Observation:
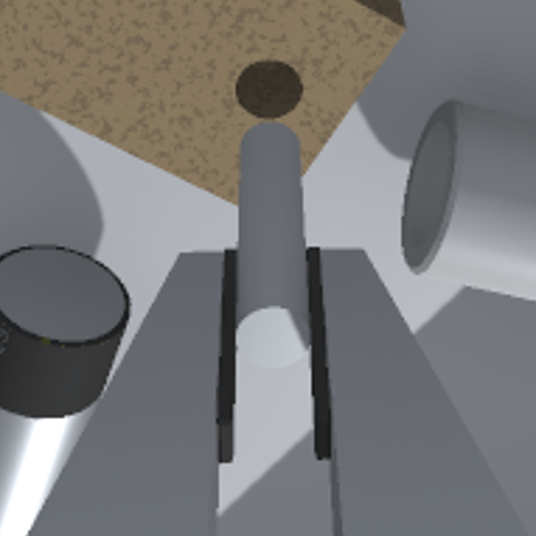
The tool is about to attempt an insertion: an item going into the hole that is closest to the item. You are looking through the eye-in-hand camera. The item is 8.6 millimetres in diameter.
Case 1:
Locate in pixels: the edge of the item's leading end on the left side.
[240, 148]
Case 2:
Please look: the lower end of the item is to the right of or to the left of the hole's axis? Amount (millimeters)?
0 mm
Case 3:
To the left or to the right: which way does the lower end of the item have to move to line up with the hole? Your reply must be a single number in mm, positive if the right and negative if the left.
0
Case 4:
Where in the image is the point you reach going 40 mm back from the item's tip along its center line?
[273, 332]
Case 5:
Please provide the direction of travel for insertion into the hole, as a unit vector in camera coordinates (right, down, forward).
[-0.05, -0.38, 0.92]
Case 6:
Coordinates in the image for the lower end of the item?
[270, 147]
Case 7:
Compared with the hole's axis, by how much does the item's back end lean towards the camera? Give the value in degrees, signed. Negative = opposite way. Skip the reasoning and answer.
0
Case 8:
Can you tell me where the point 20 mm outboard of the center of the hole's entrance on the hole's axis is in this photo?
[269, 158]
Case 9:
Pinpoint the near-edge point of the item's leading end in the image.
[269, 121]
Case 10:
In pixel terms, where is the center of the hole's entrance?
[269, 89]
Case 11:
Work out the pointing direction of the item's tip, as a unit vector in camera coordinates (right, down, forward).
[-0.05, -0.38, 0.92]
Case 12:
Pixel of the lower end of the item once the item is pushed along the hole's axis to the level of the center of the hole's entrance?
[269, 86]
